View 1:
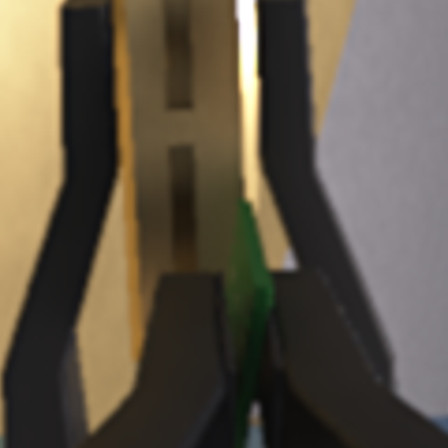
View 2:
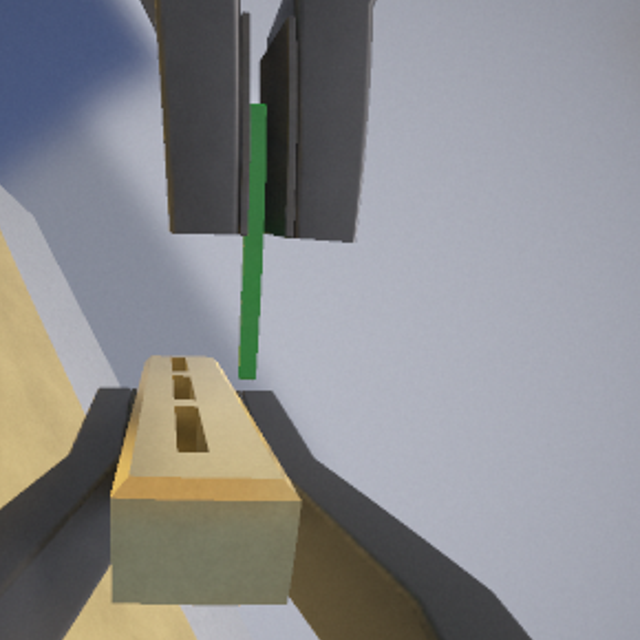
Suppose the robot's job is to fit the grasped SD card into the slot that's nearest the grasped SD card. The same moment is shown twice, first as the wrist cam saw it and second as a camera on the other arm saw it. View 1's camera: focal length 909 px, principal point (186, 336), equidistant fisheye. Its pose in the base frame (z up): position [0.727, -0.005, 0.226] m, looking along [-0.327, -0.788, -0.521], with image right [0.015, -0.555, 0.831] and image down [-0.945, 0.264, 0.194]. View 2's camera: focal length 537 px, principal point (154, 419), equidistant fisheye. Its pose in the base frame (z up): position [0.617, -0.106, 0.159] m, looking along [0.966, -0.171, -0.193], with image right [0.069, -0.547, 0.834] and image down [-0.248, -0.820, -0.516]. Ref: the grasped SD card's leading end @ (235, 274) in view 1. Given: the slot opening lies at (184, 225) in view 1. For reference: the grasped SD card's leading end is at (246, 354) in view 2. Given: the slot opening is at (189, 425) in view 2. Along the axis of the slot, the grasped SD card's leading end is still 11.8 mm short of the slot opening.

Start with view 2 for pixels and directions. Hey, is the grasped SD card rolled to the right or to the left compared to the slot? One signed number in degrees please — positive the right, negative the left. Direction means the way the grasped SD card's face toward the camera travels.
-8

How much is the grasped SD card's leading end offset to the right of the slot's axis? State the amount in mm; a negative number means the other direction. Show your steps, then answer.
Leading end at (246, 354), slot at (189, 425)
Gap along the axis ≈ 11.8 mm
Pushed straight in, it lands at (241, 436)
Its miss has a component of 52.9 px to the right
Scale that way ≈ 6.74 px/mm
Offset = 52.9 / 6.74 = 7.8 mm
Answer: 7.8

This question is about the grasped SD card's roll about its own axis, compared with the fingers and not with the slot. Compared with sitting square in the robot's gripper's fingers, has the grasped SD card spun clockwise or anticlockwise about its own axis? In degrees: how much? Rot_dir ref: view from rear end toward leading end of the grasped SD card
clockwise, 8 deg

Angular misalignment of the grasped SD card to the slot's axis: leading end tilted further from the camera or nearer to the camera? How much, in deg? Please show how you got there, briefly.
If it were straight, the grasped SD card would be seen about 83° from end-on
It's seen about 76° from end-on
Its rear end leans 83 - 76 = 7° nearer to the camera, so its leading end points further from the camera
Answer: further, 7 deg

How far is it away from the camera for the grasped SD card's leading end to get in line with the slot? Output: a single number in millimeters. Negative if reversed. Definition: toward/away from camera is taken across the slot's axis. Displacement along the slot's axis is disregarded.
4.5

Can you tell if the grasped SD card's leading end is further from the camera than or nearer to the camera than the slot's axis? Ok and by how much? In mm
nearer, 4.5 mm

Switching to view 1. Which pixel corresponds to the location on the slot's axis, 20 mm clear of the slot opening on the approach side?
(185, 255)

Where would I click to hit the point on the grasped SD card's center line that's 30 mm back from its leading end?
(248, 371)

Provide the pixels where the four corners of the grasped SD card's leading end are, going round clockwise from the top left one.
(237, 197), (252, 199), (232, 346), (219, 345)

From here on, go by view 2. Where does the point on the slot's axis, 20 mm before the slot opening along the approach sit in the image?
(193, 293)

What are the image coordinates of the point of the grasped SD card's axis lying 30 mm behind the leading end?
(254, 136)

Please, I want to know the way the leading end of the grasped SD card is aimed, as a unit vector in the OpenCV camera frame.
[-0.01, 0.93, 0.37]

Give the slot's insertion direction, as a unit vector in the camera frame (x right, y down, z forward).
[-0.02, 0.97, 0.25]

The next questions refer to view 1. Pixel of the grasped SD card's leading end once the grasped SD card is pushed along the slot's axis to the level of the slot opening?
(230, 255)
